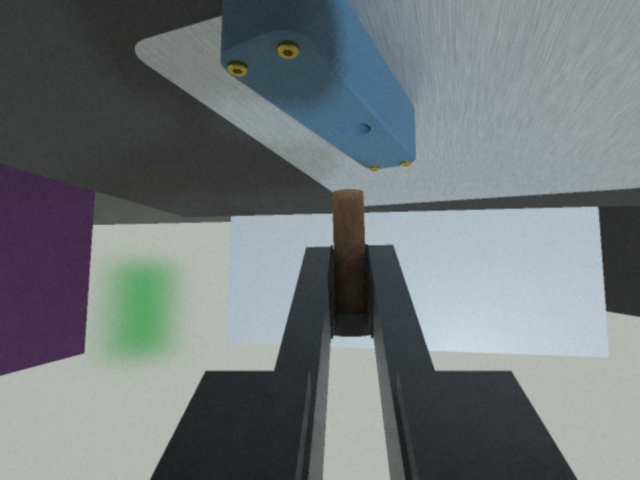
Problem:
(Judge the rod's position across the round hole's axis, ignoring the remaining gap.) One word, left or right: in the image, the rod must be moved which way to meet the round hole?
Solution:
right

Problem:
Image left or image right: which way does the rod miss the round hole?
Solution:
Image left

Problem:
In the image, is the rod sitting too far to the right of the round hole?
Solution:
No

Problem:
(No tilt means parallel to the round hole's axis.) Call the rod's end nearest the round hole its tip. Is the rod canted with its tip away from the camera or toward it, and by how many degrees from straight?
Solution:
Tip toward the camera, 2°

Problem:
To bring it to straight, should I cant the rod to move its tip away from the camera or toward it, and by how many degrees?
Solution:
Tip away from the camera, 2°
